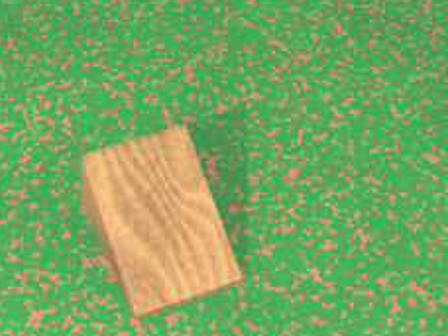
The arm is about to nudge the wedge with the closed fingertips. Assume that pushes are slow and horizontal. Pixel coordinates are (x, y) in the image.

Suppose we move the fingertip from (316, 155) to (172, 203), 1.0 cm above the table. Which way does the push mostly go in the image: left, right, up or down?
left

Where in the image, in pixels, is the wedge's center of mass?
(152, 211)

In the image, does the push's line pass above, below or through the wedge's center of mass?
Through it

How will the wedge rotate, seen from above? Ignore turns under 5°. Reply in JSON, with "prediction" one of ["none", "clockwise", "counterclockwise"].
{"prediction": "none"}
